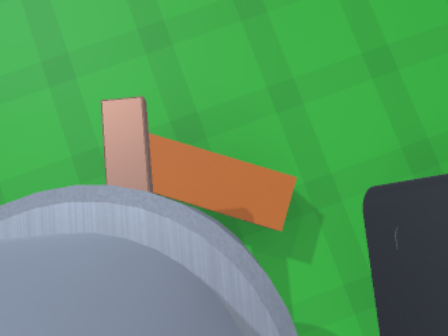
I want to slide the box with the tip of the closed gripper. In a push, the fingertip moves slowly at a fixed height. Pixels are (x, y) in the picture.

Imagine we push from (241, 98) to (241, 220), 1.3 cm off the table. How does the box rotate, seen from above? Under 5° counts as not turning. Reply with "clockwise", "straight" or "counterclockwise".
clockwise
